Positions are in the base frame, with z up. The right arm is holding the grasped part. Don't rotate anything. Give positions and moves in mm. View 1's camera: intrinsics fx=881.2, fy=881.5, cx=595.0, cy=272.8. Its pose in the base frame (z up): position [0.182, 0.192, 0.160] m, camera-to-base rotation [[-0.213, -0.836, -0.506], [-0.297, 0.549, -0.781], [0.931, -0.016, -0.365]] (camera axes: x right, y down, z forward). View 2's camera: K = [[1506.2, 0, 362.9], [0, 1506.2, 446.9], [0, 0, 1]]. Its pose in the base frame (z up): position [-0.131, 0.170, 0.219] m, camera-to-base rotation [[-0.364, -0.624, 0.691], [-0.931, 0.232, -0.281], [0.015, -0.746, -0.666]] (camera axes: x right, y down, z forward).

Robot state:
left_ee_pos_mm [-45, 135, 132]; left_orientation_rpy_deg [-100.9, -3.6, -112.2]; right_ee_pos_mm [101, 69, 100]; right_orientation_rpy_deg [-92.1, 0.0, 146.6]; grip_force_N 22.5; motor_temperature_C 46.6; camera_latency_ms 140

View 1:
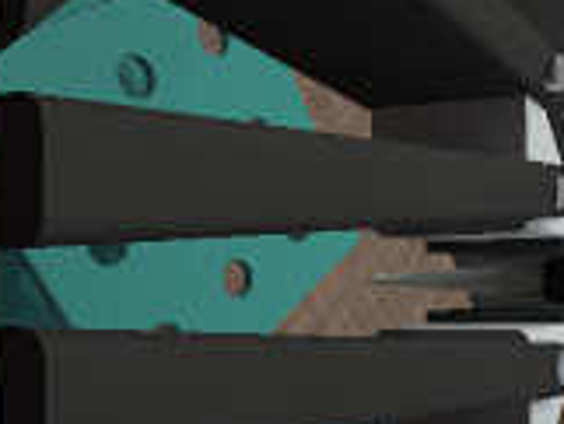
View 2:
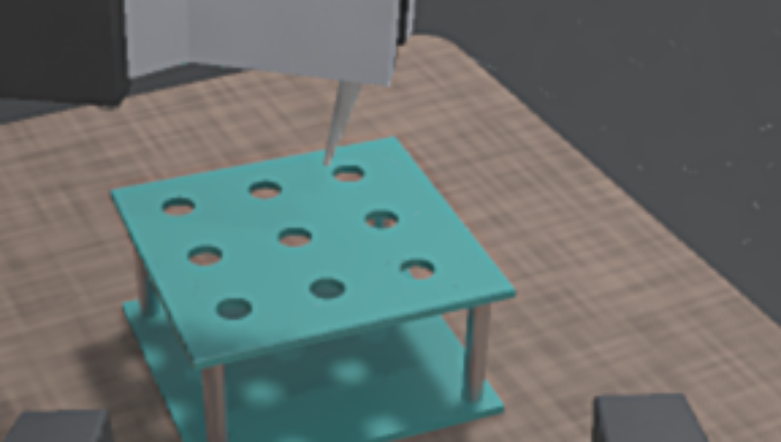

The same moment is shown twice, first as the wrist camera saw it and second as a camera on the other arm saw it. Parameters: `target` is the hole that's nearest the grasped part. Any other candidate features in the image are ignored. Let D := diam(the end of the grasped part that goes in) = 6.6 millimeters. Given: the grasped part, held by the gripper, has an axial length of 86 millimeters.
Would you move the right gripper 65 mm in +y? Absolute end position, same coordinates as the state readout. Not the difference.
[101, 134, 100]
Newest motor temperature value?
46.6 C
